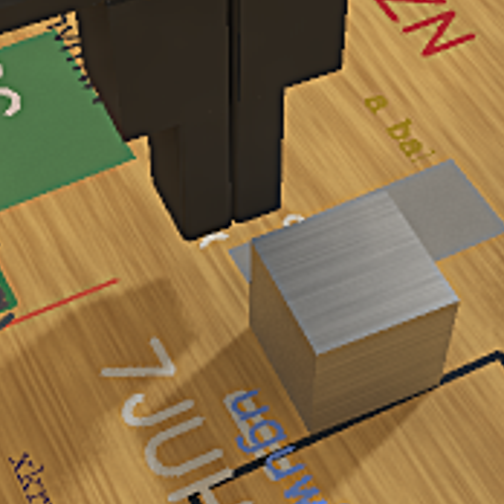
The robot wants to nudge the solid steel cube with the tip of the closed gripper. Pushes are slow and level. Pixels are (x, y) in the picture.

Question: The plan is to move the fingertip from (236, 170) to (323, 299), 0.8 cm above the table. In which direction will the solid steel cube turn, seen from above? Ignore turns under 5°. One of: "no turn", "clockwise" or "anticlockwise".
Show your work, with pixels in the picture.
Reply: In the picture, it goes mostly down.
The center of mass is at (347, 313). Projected to the push's height, it's at (345, 333).
The push's line passes through the center of mass.
Pushing down, through the center of mass, slides it with almost no turn.
Answer: no turn
